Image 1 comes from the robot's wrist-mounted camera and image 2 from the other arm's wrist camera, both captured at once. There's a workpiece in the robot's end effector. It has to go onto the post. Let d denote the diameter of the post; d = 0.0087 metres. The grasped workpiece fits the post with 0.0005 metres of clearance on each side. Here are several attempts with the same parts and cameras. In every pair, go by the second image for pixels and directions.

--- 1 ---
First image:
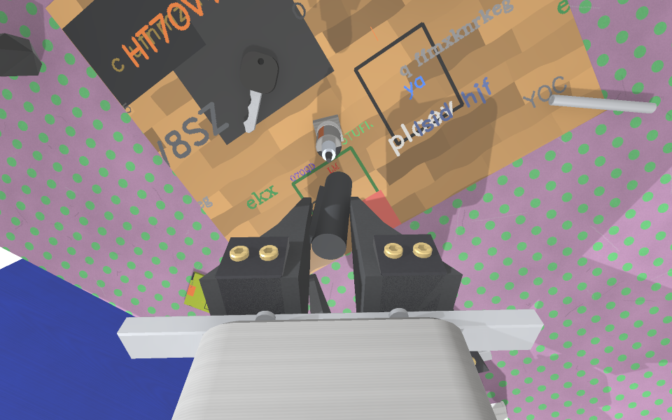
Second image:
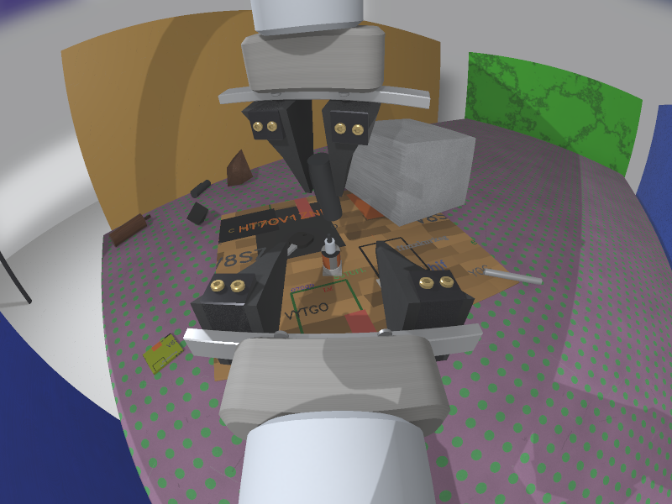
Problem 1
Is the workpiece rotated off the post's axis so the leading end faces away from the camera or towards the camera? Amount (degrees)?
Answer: away, 1°

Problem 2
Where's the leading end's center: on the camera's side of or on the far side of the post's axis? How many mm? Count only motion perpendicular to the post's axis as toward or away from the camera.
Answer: camera's side, 3 mm

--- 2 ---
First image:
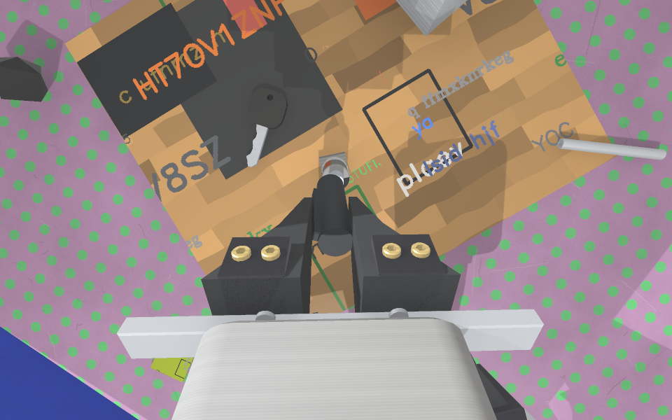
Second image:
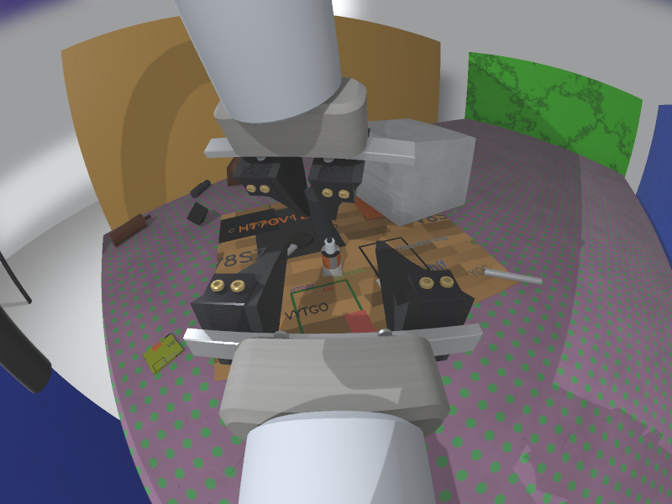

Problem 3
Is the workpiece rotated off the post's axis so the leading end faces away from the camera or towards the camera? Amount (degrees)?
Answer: away, 13°

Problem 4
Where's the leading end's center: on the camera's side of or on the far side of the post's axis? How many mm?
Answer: far side, 2 mm
